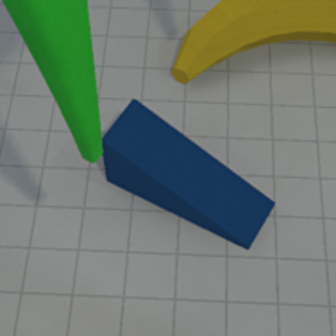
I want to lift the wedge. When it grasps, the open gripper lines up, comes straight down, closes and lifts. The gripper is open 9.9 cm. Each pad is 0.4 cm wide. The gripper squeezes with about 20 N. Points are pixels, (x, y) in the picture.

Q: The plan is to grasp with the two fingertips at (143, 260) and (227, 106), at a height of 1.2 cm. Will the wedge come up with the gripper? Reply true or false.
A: true
